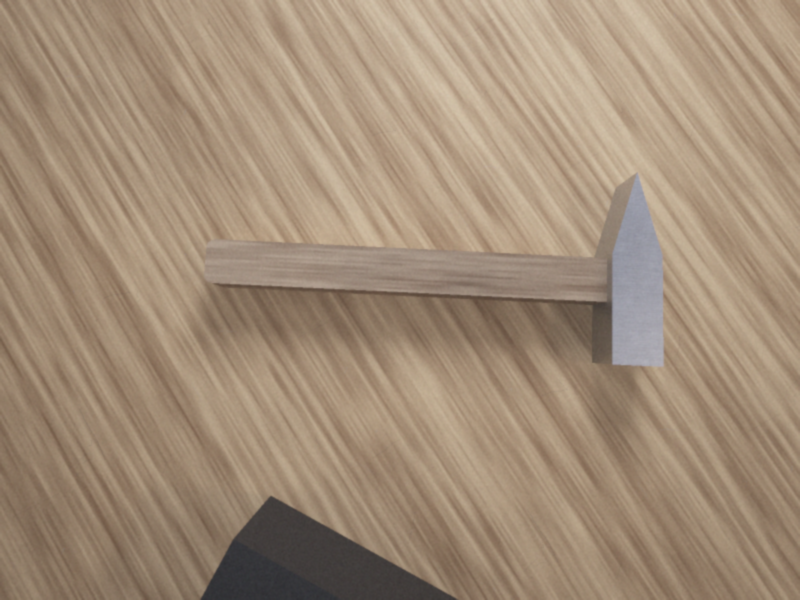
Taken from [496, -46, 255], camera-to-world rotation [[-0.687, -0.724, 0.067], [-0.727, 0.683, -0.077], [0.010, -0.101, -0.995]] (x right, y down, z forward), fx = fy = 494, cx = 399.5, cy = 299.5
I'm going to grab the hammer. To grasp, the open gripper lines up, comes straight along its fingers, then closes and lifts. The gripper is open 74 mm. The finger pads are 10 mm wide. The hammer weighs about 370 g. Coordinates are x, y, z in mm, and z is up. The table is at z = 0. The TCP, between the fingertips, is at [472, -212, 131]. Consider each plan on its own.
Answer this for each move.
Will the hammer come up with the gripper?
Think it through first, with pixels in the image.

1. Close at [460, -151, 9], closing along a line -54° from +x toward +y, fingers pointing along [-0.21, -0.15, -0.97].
Open fingertips: [583, 331] and [603, 190]
Their height above the table: 9 mm
Way in: clear.
The fingers overlap it by 11 mm from their tips.
Width at the pads: 21 mm
Once gripped, the pads press on it head-on.
Weight: about 370 g
Center of mass: [598, 287]
The pads can hold that.
Answer: Yes.

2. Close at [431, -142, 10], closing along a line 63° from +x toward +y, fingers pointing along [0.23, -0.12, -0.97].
Open fingertips: [552, 334] and [691, 292]
Their height above the table: 10 mm
Way in: clear.
The fingers overlap it by 16 mm from their tips.
Width at the pads: 30 mm
Once gripped, the pads press on it about 10° from head-on.
Weight: about 370 g
Center of mass: [598, 287]
The pads can hold that.
Answer: Yes.
